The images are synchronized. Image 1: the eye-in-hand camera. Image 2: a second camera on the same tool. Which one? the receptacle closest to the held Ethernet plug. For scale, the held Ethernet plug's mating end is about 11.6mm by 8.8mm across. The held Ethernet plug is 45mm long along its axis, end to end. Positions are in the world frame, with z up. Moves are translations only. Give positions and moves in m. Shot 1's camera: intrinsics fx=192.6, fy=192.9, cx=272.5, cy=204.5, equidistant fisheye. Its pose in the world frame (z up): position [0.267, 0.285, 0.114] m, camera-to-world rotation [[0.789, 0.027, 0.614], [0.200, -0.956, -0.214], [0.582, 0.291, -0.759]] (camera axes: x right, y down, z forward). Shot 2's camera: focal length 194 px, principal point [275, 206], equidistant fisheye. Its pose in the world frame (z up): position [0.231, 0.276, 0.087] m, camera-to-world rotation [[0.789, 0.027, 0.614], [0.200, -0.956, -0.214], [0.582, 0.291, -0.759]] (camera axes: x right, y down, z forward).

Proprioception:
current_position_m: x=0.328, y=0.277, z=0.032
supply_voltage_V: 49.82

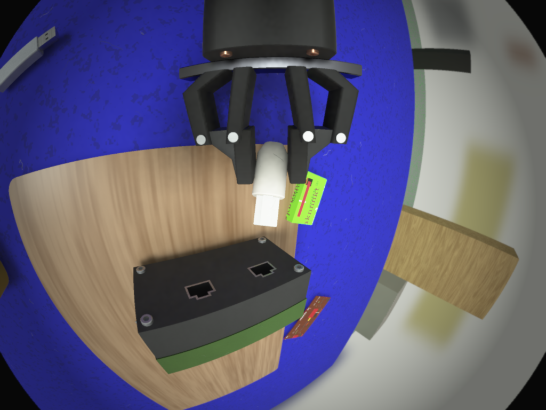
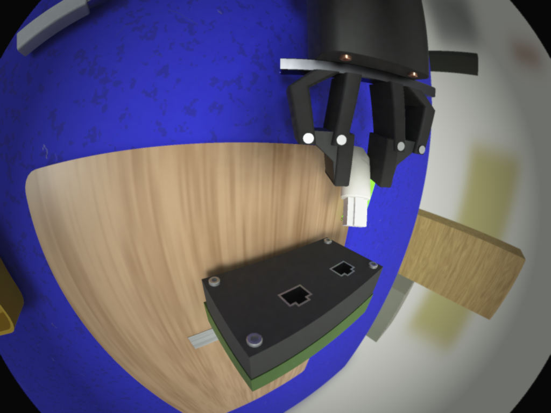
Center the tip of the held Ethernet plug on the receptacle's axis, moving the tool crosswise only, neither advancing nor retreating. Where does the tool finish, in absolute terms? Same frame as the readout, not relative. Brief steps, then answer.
Now at x=0.328, y=0.277, z=0.032
Move by x=-0.001, y=0.000, z=-0.001
x: 0.328 - 0.001 = 0.327
y: 0.277 + 0.000 = 0.277
z: 0.032 - 0.001 = 0.031
Answer: x=0.327, y=0.277, z=0.031
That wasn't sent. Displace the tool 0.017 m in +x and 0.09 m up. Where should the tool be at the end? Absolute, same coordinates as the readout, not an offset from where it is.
x=0.345, y=0.277, z=0.122
